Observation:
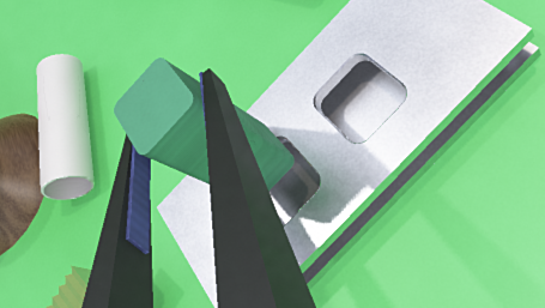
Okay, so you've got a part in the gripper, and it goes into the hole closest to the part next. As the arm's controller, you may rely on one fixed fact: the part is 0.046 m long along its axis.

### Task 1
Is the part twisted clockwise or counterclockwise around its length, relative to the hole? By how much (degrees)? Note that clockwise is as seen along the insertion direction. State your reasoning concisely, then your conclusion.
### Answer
Across its tip, its midline runs from (236, 184) to (278, 139)
Matched to the hole, that would run from (236, 184) to (278, 139)
So it's rolled about 0°
Answer: 0°
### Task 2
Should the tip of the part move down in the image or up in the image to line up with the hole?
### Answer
down
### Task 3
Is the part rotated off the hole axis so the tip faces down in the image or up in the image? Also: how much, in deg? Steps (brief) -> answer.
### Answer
Tip at (257, 162)
30 mm back along its center line: (194, 127)
If it were straight, that would be at (194, 126)
The difference has a component of 0.7 px down in the image
At about 4.33 px/mm, that's 0.7 / 4.33 = 0.2 mm
Its rear end leans asin(0.2 / 30) = 0° that way
Answer: 0°
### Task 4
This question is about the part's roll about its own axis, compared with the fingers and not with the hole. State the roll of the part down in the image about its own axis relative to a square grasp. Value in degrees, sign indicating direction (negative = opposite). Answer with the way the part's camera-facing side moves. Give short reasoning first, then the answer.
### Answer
Across its tip, its midline runs from (236, 184) to (278, 139)
Square in the fingers, that would run from (233, 178) to (282, 144)
So it's rolled about 13° up in the image
Answer: -13
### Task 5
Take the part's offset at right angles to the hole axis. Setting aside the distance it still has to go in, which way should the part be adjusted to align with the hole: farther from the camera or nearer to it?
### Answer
Nearer
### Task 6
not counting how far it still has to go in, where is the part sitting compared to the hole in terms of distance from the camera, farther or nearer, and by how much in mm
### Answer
farther, 6.5 mm
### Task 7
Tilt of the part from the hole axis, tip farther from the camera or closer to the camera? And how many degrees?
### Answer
0°
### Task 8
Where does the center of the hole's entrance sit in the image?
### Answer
(276, 182)
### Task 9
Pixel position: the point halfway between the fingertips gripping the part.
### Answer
(174, 104)
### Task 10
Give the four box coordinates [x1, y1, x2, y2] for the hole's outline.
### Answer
[232, 132, 324, 236]
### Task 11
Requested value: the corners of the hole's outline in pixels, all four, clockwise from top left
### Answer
(280, 132), (324, 182), (272, 236), (232, 182)
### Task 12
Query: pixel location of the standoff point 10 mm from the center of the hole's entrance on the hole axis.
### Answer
(258, 172)
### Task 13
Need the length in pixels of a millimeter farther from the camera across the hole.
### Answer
3.4
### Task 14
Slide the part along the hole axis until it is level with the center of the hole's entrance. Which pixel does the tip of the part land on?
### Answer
(261, 164)
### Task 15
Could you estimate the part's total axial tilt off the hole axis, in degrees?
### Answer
0°
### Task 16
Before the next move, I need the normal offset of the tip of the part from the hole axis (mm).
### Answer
6.9 mm
